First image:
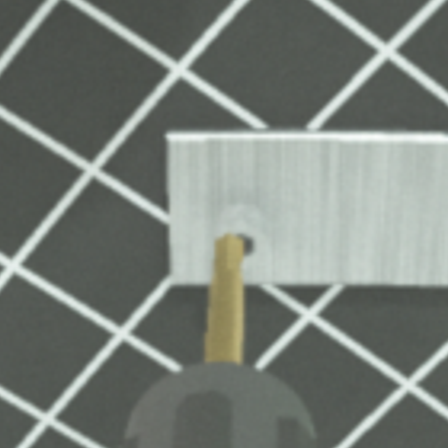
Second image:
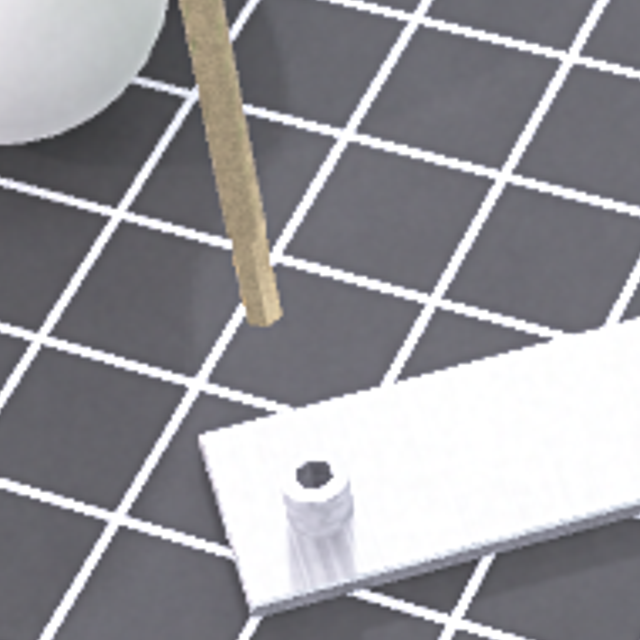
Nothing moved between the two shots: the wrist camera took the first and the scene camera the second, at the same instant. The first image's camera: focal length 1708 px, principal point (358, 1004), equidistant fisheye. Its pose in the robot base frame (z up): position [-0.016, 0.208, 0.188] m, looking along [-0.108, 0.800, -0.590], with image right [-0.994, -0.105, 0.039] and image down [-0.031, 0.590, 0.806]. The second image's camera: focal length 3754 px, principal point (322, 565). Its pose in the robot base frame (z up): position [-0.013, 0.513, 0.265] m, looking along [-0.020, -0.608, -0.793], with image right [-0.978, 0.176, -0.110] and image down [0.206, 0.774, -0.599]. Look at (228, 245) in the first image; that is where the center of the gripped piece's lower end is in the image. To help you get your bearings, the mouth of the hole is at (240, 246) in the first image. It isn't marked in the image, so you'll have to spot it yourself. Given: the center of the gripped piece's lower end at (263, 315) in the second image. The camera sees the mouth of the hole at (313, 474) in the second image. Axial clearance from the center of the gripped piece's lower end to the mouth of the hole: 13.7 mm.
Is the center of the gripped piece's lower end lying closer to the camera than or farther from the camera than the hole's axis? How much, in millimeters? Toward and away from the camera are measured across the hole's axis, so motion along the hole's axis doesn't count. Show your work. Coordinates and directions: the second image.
The second image: leading end at (263, 315), hole at (313, 474)
The first image: leading end at (228, 245), hole at (240, 246)
Let g be the gap along the axis, d the offset away from the second image's camera, and s the offset to the right in the second image
s ≈ -1.8 mm
In the second image it looks 14.3 mm out along the axis: 0.63 g + 0.78 d = 14.3
In the first image it looks 0.0 mm out along the axis: 0.47 g - 0.88 d + 0.06 s = 0.0
Solving: g = 13.8 mm, d = 7.2 mm
Final answer: 7.2 mm farther
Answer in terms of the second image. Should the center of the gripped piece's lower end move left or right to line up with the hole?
right
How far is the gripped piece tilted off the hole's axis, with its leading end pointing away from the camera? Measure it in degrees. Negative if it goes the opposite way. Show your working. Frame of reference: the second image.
If it were straight, the gripped piece would be seen about 41° from end-on
It's seen about 47° from end-on
Its back end leans 47 - 41 = 6° farther from the camera, so its leading end points closer to the camera
Final answer: -6
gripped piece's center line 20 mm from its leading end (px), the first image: (225, 323)
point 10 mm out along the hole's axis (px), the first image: (239, 287)
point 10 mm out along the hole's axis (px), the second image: (300, 402)
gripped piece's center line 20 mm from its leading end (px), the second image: (229, 141)
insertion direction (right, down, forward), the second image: [0.11, 0.60, 0.79]
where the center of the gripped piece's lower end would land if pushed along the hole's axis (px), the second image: (282, 415)
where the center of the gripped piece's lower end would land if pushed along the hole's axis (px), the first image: (231, 190)
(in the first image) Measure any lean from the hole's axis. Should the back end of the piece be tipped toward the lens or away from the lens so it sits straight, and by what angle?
Away from the lens, 5°
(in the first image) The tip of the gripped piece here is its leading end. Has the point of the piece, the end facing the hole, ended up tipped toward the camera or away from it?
Away from it
